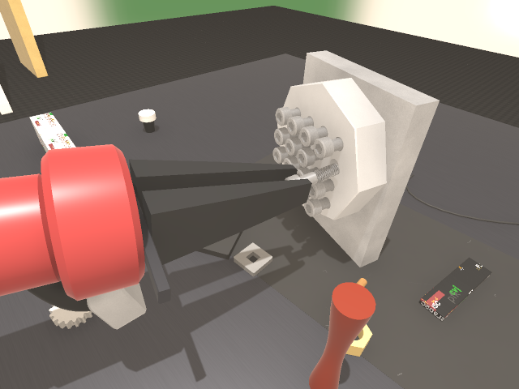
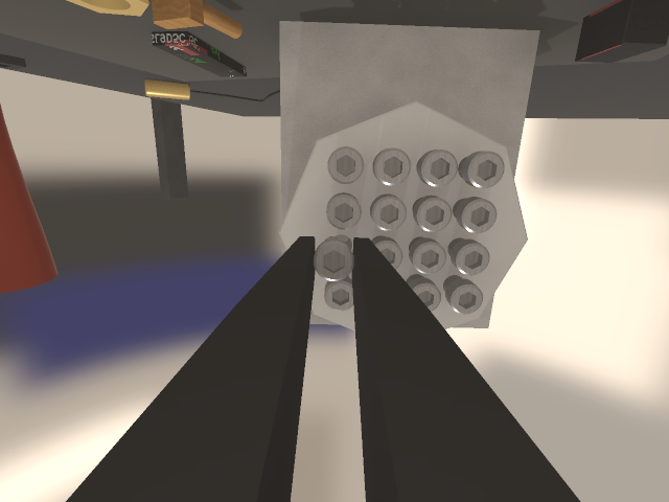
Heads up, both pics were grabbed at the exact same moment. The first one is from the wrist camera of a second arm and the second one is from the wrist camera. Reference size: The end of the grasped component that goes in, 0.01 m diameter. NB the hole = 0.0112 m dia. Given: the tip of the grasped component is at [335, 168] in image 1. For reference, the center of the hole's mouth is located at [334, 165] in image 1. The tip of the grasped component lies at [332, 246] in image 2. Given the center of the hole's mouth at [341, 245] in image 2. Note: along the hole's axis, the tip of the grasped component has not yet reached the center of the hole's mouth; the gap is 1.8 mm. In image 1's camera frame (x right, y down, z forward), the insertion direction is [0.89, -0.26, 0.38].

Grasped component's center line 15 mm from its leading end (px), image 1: [320, 175]
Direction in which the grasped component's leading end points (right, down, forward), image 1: [0.89, -0.36, 0.28]
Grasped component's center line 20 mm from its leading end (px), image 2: [333, 252]
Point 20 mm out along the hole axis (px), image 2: [342, 256]
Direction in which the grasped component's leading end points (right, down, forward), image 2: [-0.02, -0.15, 0.99]
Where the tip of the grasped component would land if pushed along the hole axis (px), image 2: [332, 245]
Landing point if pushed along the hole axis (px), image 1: [337, 168]
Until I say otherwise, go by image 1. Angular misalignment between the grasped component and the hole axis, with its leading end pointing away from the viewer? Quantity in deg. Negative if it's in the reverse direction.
-5
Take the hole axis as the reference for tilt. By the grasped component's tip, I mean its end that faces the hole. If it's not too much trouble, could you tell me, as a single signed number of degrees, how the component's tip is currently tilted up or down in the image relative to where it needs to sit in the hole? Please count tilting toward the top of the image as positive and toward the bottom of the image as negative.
+5°
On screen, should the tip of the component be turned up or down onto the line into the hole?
down
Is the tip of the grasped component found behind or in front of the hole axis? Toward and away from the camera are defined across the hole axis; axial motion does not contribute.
In front
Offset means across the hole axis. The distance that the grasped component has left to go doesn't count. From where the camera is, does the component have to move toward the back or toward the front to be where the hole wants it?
back
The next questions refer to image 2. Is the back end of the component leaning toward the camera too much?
Yes
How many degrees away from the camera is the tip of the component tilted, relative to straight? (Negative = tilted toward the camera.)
8°
